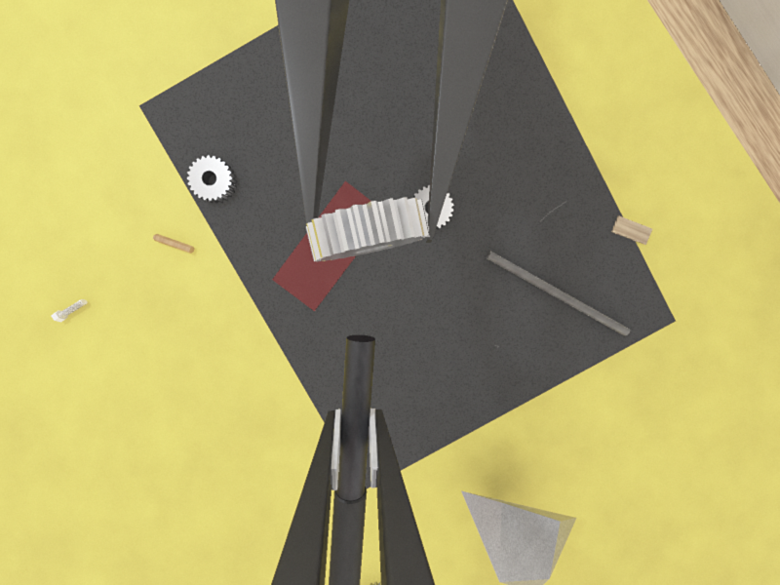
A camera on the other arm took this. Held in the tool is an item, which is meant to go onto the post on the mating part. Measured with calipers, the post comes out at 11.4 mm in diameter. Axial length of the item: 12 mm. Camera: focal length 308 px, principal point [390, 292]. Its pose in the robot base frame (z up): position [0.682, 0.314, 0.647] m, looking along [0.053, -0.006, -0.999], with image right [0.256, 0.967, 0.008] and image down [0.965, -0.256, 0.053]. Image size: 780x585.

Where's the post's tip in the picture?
[361, 338]
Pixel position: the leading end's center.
[372, 249]
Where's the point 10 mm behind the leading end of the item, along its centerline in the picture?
[366, 221]
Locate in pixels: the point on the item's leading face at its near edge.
[373, 245]
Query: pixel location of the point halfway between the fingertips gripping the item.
[370, 236]
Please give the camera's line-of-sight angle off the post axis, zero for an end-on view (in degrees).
76
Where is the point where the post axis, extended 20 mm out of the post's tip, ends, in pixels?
[364, 287]
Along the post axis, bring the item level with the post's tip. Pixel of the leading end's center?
[366, 342]
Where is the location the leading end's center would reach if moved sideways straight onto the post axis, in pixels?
[367, 249]
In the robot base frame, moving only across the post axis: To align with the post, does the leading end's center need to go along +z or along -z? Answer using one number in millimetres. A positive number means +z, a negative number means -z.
-5.1
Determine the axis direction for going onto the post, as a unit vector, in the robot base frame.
[0.94, -0.33, -0.04]
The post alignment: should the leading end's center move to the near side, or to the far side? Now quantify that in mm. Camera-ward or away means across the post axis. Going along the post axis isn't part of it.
5.3 mm to the far side
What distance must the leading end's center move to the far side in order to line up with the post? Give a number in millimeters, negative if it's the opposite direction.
5.3
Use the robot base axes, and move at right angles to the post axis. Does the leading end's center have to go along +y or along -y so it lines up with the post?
-y
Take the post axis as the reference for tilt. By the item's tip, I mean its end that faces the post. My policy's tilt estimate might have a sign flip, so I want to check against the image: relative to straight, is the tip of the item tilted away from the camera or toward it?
The tip is tilted toward the camera.
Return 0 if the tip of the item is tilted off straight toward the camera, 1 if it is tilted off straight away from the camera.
0
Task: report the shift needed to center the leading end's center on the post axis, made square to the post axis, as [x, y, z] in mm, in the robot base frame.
[-1.0, -2.2, -5.1]
